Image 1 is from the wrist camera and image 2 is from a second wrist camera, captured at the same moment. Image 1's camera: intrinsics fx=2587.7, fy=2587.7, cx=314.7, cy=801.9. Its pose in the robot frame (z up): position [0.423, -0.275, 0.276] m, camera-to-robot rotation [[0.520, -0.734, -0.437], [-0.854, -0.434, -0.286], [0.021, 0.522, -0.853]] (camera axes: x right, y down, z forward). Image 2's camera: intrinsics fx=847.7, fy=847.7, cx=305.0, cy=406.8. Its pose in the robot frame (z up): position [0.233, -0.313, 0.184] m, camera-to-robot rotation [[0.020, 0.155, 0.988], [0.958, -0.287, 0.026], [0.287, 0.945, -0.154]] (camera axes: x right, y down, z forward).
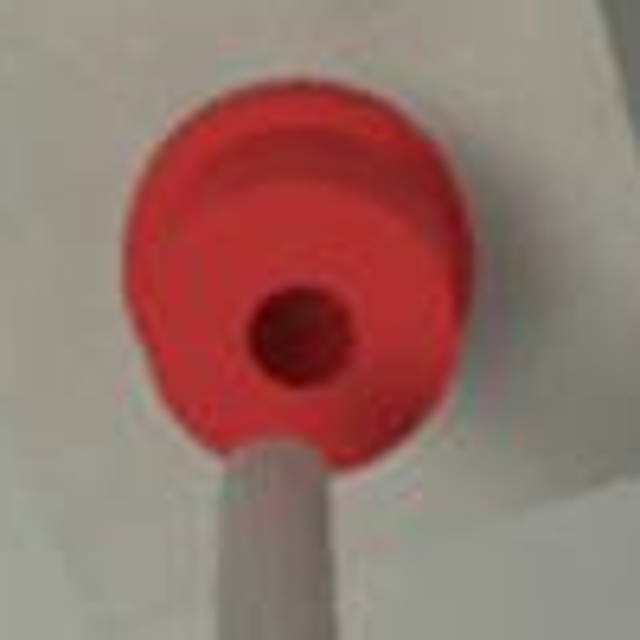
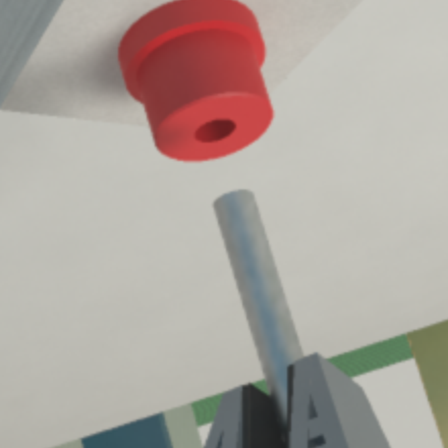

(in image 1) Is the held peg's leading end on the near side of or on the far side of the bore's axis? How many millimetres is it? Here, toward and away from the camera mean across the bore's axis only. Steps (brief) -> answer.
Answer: Image 1: leading end at x=275, y=488, bore at x=301, y=337
Image 2: leading end at x=233, y=200, bore at x=215, y=130
Let g be the gap along the axis, d the offset away from image 1's camera, and s the offset to the right in image 1
s ≈ -2.0 mm
In image 1 it looks 9.2 mm out along the axis: 0.36 g + 0.93 d + 0.01 s = 9.2
In image 2 it looks 11.1 mm out along the axis: 0.88 g - 0.4 d + 0.24 s = 11.1
Solving: g = 15.0 mm, d = 4.1 mm
Final answer: far side, 4.1 mm
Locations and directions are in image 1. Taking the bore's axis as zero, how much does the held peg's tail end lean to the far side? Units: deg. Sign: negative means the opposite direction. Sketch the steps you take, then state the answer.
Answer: If it were straight, the held peg would be seen about 25° from end-on
It's seen about 25° from end-on
Its tail end leans 25 - 25 = 0°
Final answer: 0
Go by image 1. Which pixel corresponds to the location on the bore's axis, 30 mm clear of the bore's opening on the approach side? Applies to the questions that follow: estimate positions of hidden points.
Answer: x=310, y=532
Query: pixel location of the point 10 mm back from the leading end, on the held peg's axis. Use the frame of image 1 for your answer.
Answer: x=275, y=559
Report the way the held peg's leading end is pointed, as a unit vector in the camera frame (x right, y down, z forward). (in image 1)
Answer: [-0.02, -0.52, 0.85]
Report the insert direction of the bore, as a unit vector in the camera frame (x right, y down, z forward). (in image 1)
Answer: [-0.02, -0.52, 0.85]
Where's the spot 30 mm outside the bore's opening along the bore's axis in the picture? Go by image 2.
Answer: x=264, y=292
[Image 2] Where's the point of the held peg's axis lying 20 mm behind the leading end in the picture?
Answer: x=267, y=313
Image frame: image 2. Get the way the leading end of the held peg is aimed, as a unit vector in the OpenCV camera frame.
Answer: [-0.29, -0.94, 0.16]
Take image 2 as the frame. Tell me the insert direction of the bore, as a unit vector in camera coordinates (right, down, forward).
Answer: [-0.29, -0.95, 0.15]
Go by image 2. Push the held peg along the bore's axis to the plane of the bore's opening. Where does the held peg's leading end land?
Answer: x=208, y=118
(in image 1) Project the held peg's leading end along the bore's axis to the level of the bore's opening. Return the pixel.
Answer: x=273, y=395
